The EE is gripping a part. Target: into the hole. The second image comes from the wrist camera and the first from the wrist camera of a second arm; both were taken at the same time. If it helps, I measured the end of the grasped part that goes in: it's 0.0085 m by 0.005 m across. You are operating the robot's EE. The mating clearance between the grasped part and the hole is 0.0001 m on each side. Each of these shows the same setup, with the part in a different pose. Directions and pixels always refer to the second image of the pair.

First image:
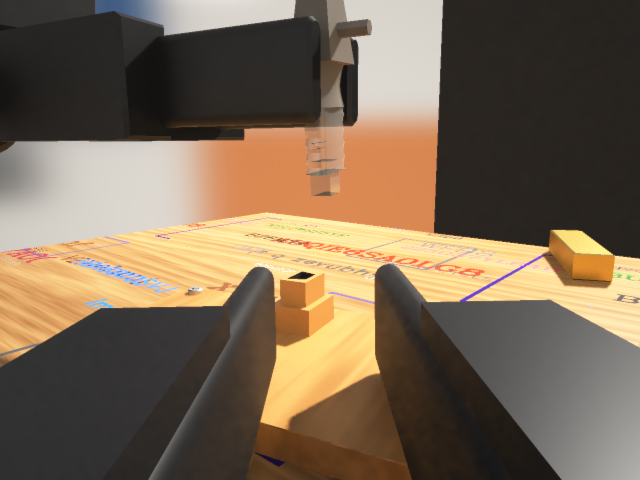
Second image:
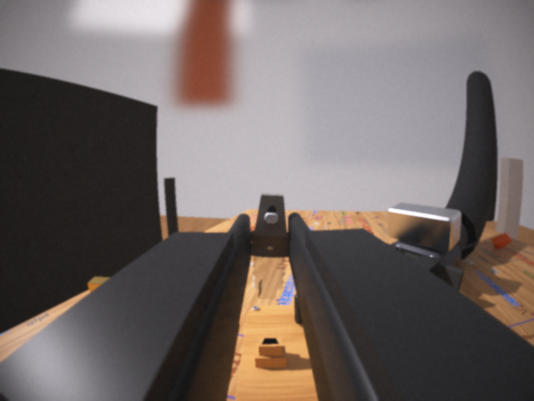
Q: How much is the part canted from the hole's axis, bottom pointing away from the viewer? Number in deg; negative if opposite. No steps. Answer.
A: 0
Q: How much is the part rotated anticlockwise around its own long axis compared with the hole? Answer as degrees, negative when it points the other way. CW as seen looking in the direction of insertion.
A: 0
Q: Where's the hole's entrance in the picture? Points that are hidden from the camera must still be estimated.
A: (270, 341)
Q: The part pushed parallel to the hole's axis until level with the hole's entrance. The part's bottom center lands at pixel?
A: (268, 332)

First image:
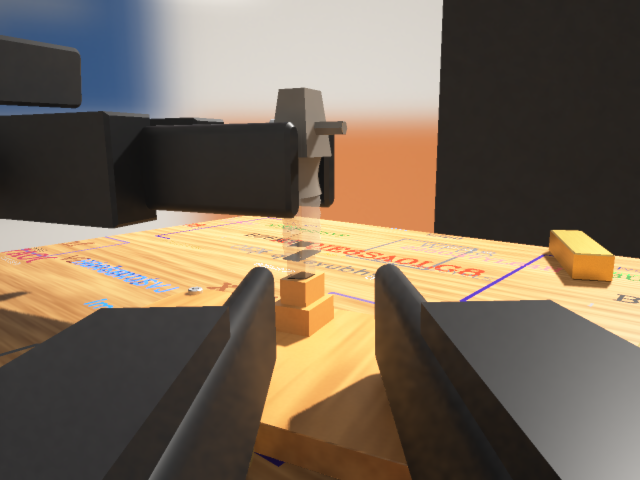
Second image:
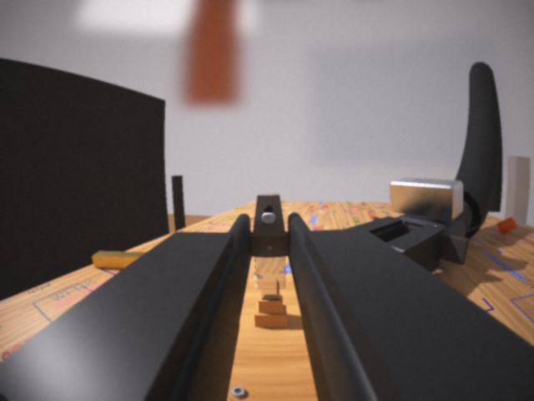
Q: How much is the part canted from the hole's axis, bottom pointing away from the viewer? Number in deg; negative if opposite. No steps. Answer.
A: 0
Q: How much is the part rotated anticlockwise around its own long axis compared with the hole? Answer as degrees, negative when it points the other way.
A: 0
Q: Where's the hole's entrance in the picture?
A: (270, 297)
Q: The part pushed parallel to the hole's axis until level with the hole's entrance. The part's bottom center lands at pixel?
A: (270, 297)

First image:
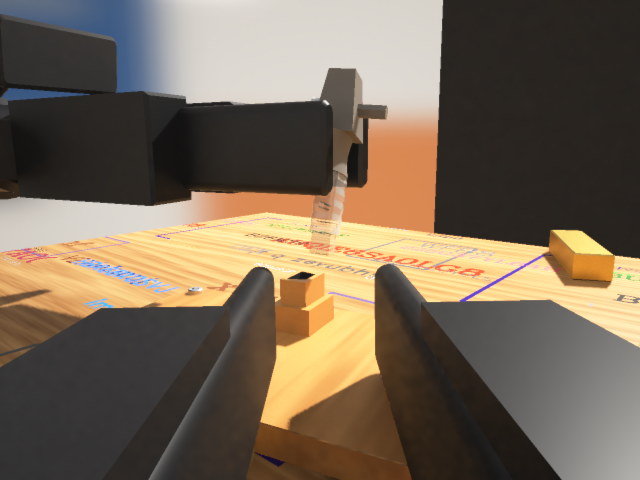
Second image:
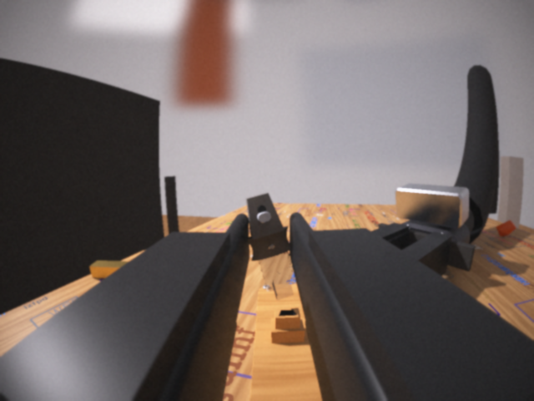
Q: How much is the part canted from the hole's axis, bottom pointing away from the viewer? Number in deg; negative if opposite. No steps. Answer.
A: -1
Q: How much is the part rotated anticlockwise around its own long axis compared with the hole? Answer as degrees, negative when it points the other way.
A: 10
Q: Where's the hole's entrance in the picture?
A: (287, 312)
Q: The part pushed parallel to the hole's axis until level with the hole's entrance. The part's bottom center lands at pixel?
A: (284, 306)

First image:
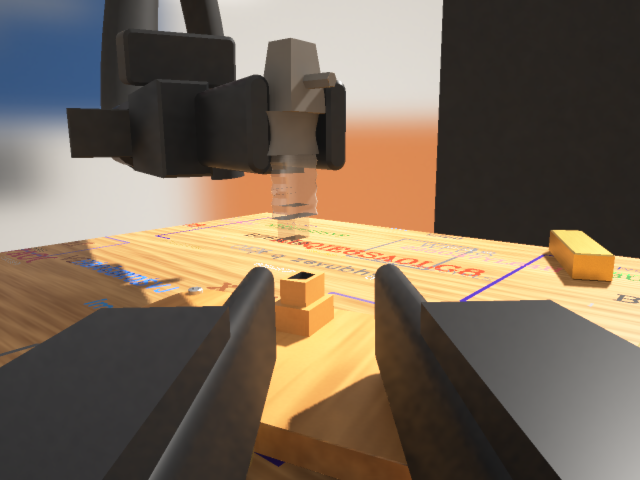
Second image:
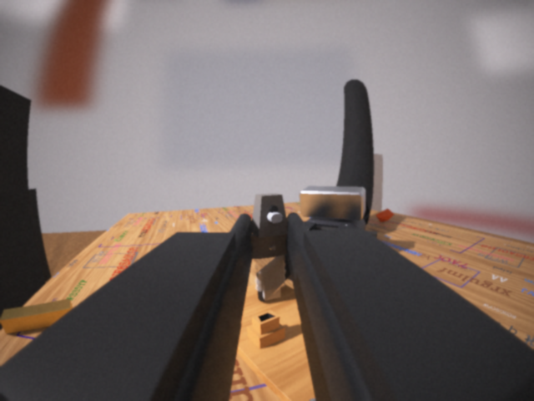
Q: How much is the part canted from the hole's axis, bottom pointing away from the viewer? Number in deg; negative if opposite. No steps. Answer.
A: 0
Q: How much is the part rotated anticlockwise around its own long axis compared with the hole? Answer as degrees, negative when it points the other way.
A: -12
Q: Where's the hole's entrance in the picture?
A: (265, 316)
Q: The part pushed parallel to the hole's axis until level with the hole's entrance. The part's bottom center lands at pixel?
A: (270, 315)

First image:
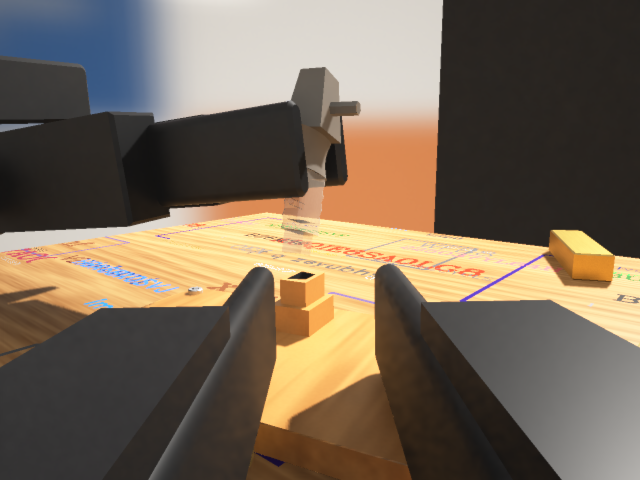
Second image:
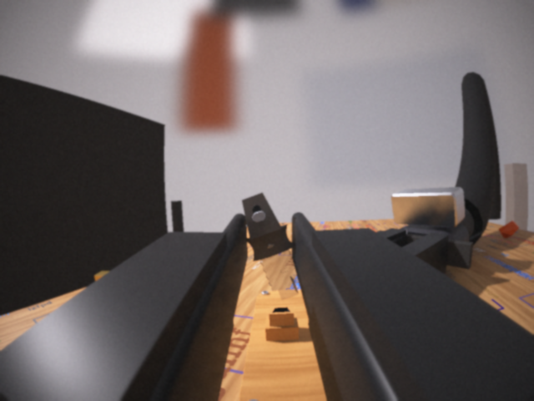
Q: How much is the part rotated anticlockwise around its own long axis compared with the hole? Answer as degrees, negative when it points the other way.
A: 1
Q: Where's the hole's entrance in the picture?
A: (281, 309)
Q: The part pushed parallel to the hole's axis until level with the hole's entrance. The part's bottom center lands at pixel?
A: (290, 308)
